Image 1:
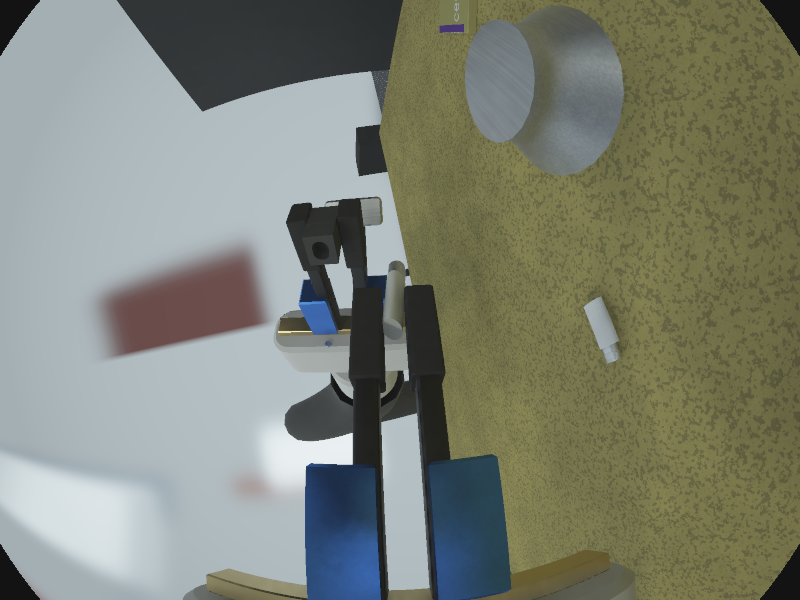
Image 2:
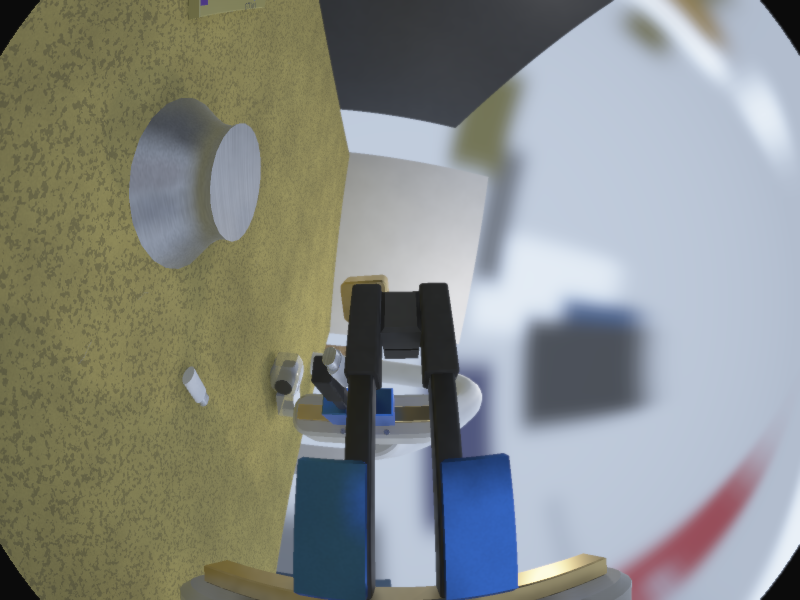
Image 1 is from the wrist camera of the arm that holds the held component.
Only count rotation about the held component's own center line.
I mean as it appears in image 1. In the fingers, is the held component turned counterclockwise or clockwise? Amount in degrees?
7.7° counterclockwise
